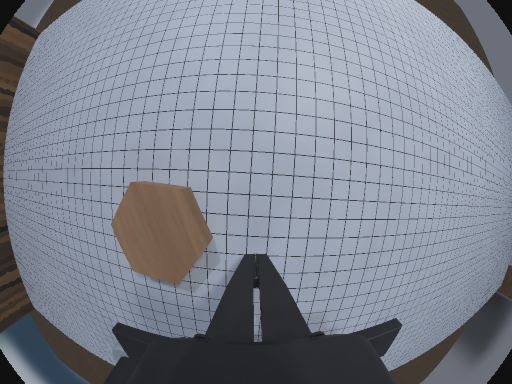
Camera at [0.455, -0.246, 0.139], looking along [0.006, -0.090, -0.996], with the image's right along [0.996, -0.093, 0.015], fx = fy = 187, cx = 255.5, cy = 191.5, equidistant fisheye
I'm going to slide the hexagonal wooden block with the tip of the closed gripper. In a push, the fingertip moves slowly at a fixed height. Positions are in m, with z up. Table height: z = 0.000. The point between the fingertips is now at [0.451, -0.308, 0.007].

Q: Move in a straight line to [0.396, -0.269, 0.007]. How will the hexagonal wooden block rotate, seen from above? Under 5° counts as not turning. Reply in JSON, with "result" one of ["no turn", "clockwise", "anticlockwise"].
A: {"result": "anticlockwise"}

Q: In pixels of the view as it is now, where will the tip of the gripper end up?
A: [179, 214]

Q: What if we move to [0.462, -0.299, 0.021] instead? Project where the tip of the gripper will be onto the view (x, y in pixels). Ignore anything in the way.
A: [271, 252]

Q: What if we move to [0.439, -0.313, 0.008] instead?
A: [241, 264]

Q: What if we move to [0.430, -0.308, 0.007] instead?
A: [229, 259]
